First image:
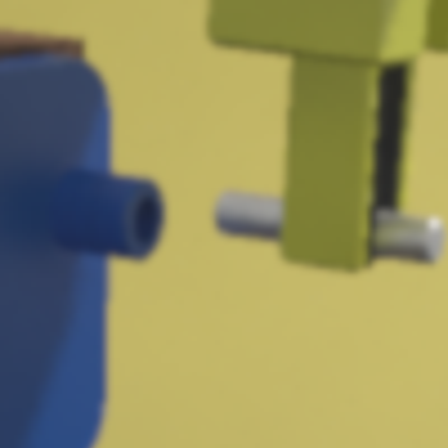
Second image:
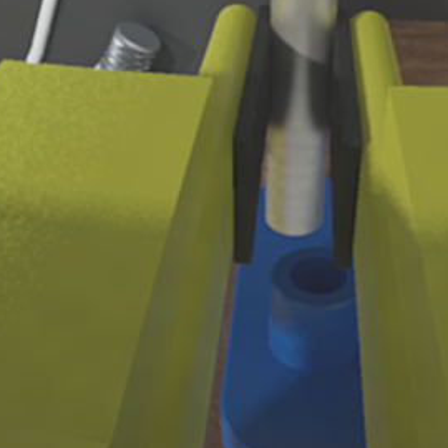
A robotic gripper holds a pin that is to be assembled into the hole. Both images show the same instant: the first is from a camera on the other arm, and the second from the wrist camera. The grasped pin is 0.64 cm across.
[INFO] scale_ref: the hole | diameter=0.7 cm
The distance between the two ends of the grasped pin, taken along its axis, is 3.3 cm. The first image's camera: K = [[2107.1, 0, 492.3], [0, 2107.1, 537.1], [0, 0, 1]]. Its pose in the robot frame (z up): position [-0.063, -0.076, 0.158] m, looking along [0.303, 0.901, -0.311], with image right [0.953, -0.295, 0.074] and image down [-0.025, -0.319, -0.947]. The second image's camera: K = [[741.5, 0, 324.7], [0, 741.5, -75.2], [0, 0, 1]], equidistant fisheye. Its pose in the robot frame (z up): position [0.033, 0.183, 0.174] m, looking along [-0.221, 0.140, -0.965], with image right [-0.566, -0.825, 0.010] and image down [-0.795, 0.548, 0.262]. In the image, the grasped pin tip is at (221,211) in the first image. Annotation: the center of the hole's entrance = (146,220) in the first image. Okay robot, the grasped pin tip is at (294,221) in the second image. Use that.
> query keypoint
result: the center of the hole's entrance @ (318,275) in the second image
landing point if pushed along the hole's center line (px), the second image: (291,285)

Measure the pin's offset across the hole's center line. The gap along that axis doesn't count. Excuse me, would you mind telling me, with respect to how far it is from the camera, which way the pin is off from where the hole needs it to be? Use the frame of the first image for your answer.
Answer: Too far from the camera

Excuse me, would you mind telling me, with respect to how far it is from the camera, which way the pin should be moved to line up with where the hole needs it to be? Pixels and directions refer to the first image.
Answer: Nearer the camera
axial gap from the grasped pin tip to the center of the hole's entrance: 10.1 mm
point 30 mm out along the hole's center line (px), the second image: (332,57)
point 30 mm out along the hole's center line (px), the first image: (341,248)
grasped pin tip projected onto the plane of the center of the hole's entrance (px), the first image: (158,202)
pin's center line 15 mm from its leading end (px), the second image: (299,107)
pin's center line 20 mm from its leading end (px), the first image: (352,230)
